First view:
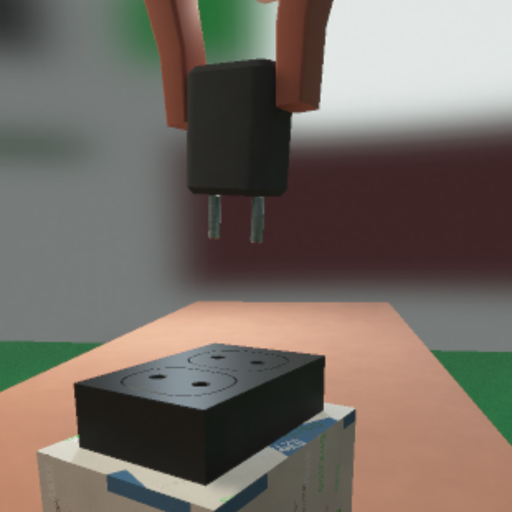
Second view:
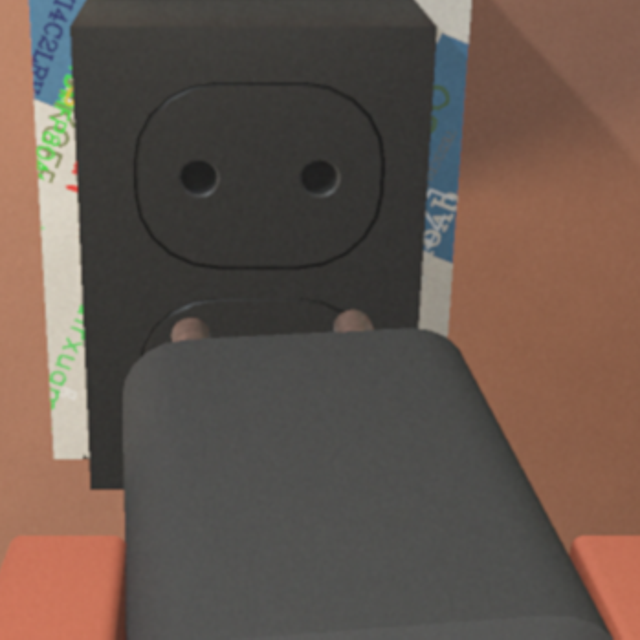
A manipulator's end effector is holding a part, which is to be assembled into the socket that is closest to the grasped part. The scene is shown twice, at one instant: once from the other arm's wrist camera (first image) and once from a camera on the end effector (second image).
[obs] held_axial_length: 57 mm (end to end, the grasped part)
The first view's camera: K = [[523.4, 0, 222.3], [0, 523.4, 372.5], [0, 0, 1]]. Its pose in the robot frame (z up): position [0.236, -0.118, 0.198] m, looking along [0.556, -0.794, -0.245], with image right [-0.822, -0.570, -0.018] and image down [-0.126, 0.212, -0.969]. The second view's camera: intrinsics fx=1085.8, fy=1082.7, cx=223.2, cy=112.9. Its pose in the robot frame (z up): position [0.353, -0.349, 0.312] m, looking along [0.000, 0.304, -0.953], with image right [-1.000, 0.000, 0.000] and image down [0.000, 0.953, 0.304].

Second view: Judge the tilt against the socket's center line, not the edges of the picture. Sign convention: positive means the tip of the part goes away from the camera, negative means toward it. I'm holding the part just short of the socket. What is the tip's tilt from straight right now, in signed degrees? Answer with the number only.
-4
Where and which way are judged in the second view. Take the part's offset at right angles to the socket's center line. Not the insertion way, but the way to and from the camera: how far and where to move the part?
1.1 mm closer to the camera
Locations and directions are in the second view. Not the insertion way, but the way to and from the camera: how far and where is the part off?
1.1 mm too far from the camera
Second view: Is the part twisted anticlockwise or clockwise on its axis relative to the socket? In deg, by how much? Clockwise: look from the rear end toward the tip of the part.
0°
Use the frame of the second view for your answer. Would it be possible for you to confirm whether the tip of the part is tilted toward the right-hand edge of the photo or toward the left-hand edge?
It is tilted toward the left-hand edge.
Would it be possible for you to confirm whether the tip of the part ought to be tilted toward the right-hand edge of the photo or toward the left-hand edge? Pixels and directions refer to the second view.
It ought to be tilted toward the right-hand edge.
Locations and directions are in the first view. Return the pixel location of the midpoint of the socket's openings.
(237, 359)
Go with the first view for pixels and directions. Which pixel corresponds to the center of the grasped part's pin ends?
(234, 240)
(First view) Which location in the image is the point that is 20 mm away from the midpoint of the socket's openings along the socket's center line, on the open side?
(237, 309)
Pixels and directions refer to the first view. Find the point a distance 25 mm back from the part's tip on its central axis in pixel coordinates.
(237, 169)
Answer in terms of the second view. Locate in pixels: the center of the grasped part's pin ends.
(271, 327)
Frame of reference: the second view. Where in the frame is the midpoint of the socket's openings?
(259, 178)
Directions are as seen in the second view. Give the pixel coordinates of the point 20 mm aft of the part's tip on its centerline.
(298, 435)
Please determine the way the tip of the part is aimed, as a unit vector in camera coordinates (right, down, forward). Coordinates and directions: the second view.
[-0.10, -0.36, 0.93]
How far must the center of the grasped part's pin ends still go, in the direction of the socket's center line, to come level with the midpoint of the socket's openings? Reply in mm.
45.9 mm
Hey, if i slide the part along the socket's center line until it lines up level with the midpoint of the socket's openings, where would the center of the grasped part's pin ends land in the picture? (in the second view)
(259, 184)
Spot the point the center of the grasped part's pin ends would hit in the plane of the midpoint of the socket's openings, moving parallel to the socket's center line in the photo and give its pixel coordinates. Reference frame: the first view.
(236, 360)
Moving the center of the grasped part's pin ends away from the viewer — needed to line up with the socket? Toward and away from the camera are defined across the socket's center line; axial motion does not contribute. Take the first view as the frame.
Yes
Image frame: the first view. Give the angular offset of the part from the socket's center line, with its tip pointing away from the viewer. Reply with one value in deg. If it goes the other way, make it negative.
6
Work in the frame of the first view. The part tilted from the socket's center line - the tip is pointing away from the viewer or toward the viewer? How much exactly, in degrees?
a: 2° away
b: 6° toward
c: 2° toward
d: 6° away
d
